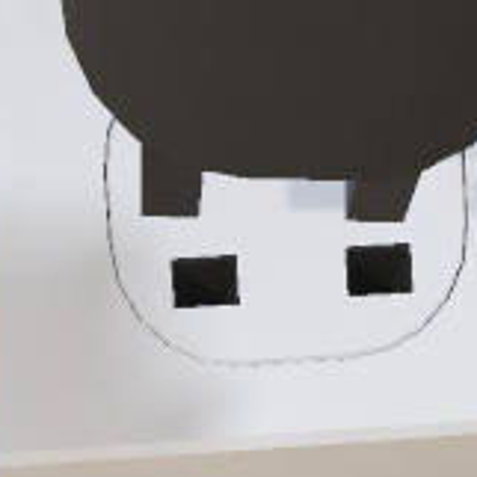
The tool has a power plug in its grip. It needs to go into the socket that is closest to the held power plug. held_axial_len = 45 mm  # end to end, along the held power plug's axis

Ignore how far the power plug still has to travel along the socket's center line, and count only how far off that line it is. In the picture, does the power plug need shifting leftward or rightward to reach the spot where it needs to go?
It needs shifting rightward.

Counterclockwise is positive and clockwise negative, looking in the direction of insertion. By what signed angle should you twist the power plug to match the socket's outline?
+5°

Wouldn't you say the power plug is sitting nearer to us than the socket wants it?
Yes
